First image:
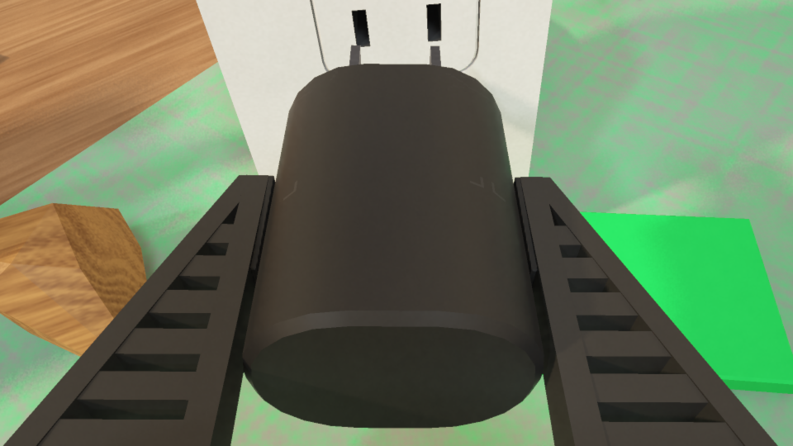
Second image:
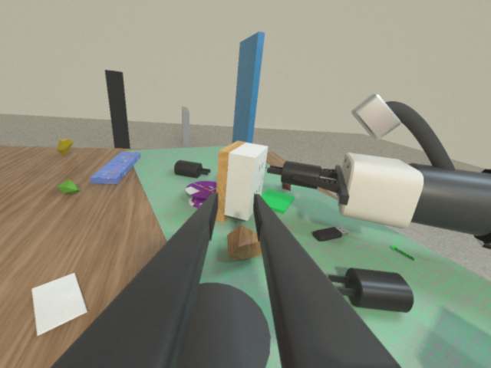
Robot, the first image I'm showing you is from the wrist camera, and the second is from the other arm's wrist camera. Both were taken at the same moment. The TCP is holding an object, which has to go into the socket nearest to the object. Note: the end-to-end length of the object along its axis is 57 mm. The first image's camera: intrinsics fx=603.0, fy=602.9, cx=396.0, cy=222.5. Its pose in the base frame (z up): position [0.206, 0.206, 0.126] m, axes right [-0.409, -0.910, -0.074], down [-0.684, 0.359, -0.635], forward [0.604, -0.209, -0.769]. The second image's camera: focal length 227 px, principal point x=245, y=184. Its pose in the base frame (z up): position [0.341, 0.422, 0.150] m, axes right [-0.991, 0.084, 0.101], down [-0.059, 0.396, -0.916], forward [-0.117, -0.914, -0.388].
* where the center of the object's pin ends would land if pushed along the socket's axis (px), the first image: x=394, y=29
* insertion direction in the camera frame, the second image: [-0.95, -0.21, 0.25]
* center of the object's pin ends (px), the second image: x=268, y=168
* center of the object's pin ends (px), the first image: x=395, y=61
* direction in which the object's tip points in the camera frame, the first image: [0.00, -0.75, 0.66]
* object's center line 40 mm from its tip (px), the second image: x=303, y=174
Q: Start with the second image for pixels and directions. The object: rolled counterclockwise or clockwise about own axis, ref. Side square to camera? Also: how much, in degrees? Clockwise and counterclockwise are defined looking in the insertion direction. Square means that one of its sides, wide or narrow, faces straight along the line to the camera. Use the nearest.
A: Unclear from this view: probably between 16° clockwise and 23° counterclockwise. A closer look or another angle would help.
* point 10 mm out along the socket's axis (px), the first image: x=399, y=60
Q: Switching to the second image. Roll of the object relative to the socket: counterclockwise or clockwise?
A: clockwise
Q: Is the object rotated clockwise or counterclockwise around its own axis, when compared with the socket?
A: clockwise
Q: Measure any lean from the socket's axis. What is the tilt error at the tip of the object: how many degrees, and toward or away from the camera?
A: 2° away from the camera
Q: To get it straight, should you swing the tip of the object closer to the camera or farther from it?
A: closer
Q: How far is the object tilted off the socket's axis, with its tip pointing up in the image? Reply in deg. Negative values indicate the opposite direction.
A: -1
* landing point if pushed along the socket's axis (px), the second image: x=260, y=167
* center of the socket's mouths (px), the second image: x=261, y=166
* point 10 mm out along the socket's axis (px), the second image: x=269, y=168
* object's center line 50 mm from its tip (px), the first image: x=393, y=322
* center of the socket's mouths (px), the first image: x=397, y=26
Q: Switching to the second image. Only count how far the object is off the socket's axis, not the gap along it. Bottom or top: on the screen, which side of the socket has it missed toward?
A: bottom
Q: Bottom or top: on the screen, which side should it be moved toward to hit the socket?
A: top
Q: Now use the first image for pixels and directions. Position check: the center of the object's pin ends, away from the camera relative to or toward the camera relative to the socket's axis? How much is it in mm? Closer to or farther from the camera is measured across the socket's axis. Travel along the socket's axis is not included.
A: away, 0.6 mm
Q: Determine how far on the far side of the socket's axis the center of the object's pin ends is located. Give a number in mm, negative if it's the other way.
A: +0.6
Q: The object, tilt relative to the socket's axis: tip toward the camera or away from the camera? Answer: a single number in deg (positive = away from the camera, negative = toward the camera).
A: +2
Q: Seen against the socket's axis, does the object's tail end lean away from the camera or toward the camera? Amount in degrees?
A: toward, 2°
